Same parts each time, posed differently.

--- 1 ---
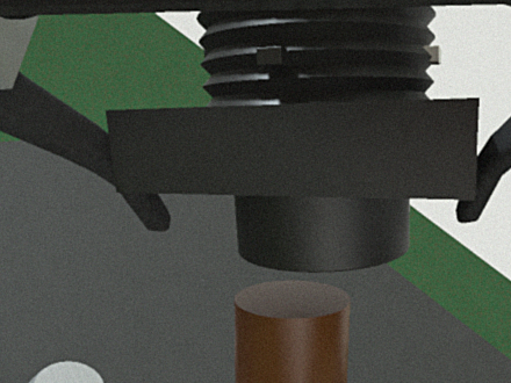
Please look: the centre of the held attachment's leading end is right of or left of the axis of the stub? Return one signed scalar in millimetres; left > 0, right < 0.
-6.0

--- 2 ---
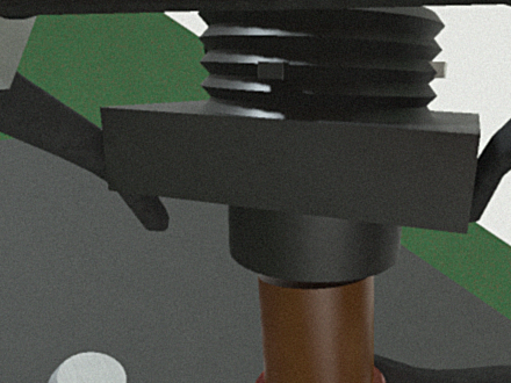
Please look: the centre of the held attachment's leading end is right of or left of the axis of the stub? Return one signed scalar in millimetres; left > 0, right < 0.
0.0

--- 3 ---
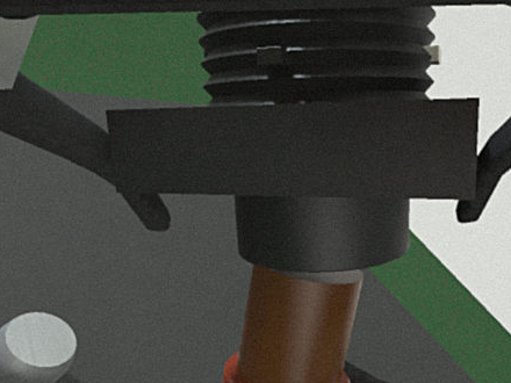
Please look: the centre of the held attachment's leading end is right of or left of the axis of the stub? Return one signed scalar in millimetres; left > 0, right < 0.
-2.2

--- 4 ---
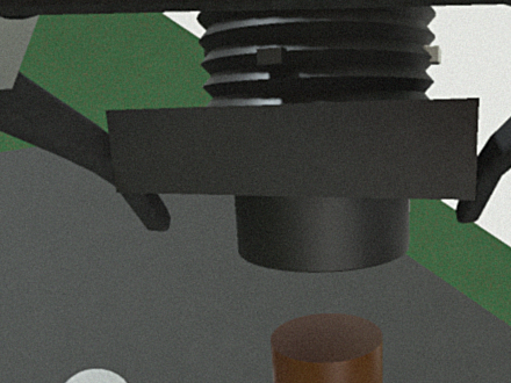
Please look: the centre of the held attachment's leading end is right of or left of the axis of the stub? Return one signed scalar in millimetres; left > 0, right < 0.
0.0

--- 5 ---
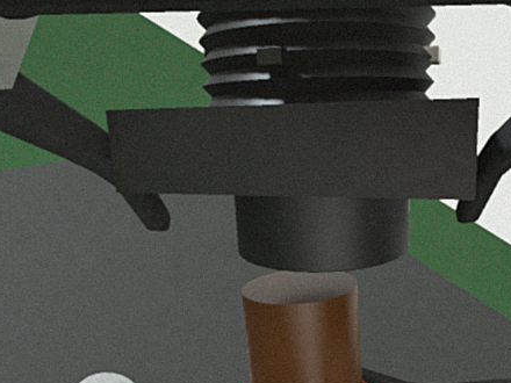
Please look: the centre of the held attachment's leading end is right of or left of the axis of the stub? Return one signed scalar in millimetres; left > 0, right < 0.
-5.4
